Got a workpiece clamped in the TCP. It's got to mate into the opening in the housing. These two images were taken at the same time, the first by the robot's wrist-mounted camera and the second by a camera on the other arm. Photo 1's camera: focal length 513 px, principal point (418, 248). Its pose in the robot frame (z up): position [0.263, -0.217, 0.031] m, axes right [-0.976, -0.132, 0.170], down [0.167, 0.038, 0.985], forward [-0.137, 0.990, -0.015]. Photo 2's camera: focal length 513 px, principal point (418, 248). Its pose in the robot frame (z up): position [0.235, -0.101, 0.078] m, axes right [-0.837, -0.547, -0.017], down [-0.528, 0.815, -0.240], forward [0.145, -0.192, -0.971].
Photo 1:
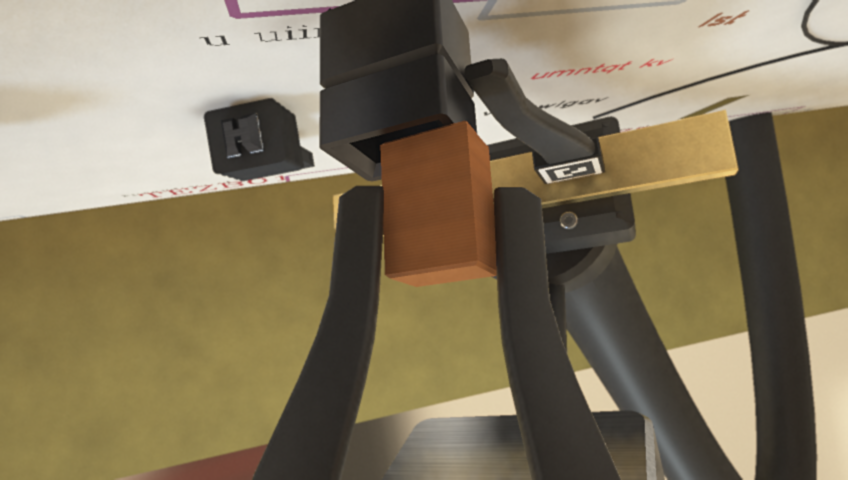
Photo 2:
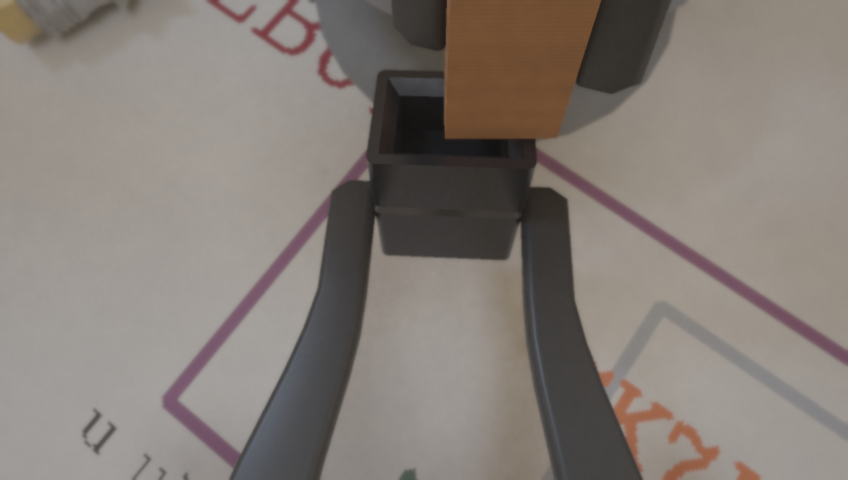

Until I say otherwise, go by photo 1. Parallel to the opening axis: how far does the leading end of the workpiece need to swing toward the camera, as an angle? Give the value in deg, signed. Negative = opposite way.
0
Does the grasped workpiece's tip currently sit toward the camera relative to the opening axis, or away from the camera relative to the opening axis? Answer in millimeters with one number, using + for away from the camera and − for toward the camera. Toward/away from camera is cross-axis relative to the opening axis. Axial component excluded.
-3
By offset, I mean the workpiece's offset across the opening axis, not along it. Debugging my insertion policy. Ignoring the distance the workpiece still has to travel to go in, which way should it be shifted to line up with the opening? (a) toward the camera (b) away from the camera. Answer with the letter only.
b
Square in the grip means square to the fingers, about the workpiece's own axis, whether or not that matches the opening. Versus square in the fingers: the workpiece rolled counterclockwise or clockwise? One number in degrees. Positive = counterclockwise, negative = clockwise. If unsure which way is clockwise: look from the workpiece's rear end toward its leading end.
+25
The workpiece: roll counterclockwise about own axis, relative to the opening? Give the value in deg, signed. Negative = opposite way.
+3
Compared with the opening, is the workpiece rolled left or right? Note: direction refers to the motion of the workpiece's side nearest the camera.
Left
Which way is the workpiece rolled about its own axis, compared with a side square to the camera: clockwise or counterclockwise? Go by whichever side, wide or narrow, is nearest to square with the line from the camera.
Counterclockwise
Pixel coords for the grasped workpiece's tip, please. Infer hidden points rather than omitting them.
(435, 143)
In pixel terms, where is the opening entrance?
(402, 152)
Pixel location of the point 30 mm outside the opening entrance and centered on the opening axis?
(409, 331)
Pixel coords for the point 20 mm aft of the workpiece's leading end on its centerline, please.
(442, 262)
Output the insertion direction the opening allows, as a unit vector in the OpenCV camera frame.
[-0.05, -0.97, 0.26]
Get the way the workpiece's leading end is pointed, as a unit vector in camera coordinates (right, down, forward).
[-0.05, -0.97, 0.26]
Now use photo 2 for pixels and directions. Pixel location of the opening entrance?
(452, 115)
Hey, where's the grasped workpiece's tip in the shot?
(498, 113)
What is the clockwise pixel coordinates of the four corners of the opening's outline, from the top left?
(398, 86), (508, 89), (510, 148), (392, 144)
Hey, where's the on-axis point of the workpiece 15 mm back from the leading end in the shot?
(513, 16)
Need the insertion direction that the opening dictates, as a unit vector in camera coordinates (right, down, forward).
[0.02, 0.49, 0.87]
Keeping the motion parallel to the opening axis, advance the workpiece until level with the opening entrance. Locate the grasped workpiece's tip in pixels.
(497, 114)
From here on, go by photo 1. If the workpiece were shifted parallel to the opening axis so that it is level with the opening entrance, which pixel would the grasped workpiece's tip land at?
(435, 142)
